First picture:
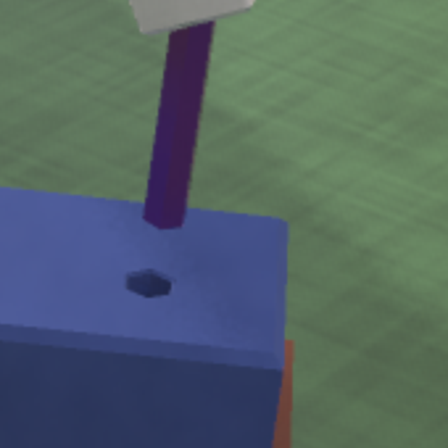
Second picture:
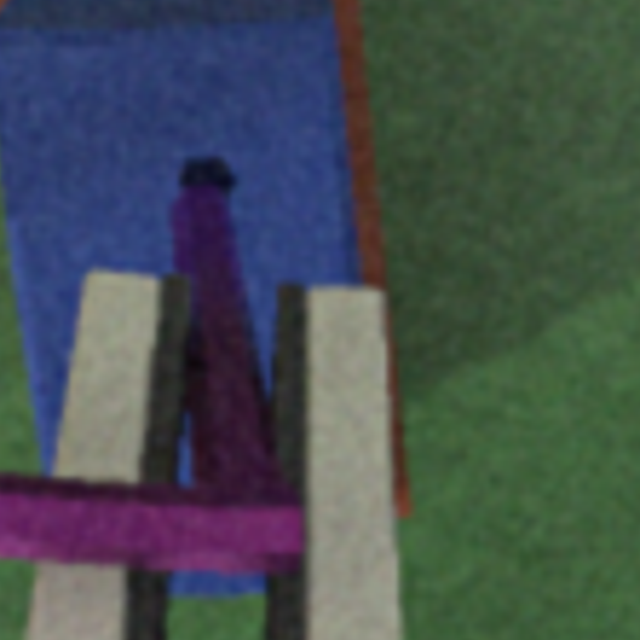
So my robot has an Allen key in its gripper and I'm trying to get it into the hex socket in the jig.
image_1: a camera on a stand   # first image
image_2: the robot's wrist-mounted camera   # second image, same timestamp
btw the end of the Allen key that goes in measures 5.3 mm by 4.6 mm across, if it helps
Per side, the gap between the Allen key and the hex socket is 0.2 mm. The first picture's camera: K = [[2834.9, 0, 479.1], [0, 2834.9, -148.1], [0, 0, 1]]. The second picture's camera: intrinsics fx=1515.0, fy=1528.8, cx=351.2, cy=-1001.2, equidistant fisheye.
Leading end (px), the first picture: (164, 219)
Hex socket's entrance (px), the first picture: (149, 283)
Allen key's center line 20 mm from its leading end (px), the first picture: (186, 72)
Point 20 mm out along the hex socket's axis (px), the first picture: (168, 132)
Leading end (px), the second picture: (200, 207)
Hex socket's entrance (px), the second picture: (208, 182)
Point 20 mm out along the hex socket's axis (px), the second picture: (199, 262)
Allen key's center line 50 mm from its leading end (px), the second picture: (237, 470)
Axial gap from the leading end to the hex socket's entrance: 9 mm
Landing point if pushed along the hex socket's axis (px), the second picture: (204, 176)
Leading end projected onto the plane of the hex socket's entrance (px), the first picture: (156, 282)
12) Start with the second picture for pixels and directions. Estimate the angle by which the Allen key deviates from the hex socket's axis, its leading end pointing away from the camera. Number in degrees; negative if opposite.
+2
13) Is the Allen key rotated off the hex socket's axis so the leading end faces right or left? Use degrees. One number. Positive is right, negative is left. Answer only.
-5
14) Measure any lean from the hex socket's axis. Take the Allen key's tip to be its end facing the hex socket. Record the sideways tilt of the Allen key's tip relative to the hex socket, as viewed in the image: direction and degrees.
Left, 5°
